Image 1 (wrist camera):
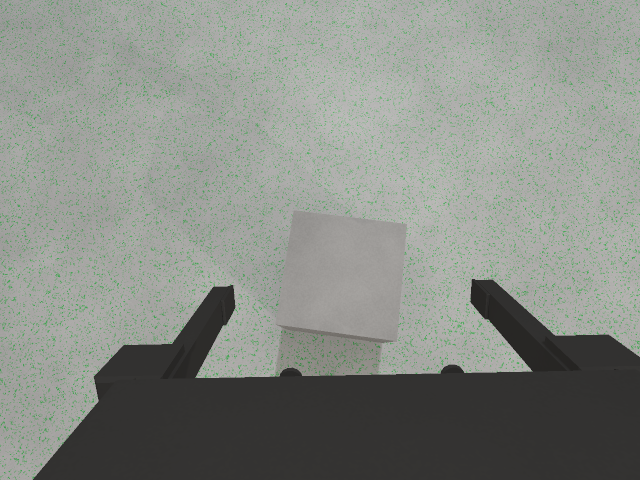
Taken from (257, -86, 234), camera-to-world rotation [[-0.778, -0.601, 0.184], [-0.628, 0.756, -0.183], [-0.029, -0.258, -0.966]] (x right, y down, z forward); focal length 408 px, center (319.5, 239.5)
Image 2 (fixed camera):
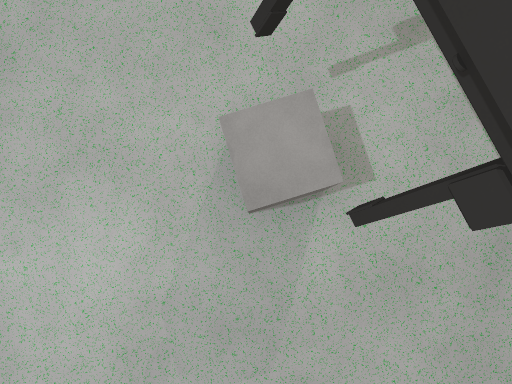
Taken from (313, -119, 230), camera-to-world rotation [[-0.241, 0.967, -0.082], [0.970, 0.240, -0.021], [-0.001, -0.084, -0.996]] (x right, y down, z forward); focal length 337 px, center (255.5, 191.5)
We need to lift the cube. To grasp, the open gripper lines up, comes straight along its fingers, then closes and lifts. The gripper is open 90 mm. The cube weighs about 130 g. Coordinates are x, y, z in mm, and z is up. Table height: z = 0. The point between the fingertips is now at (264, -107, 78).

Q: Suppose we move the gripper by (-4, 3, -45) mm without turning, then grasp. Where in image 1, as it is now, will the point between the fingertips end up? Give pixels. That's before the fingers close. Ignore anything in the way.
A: (350, 315)

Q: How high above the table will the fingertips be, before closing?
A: 33 mm

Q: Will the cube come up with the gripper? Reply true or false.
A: true

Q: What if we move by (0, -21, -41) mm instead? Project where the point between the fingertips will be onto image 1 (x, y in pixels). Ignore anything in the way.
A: (374, 270)

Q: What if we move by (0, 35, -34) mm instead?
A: (300, 364)
